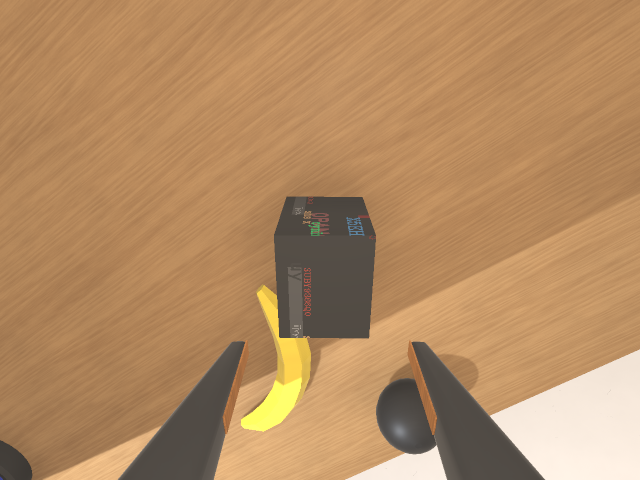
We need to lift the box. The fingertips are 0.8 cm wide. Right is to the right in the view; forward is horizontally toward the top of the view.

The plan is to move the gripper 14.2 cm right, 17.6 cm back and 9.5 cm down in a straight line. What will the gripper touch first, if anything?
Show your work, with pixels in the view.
Path of the gripper's tip: (328, 347) to (491, 438)
Height above the table: 11.5 cm to 2.0 cm
After 17.1 cm, a finger hits the ball at (415, 425).
Answer: The ball
